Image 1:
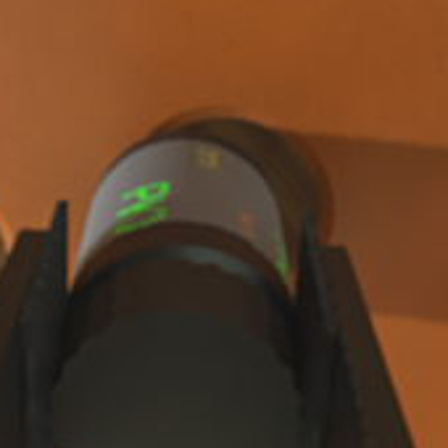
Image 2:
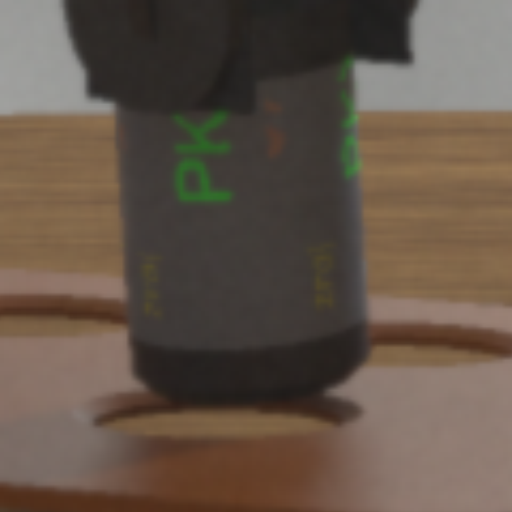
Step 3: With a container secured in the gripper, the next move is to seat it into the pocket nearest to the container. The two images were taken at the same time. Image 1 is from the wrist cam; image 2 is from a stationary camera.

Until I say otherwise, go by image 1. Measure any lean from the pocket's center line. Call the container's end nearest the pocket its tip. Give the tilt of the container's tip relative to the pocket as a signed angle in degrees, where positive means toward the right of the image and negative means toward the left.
-6°
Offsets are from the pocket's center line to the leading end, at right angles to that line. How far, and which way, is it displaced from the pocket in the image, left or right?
5.4 mm left
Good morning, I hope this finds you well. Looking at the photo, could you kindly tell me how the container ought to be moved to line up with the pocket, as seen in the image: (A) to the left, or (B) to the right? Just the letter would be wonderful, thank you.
B
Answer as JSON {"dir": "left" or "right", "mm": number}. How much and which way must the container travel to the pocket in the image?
{"dir": "right", "mm": 5.4}
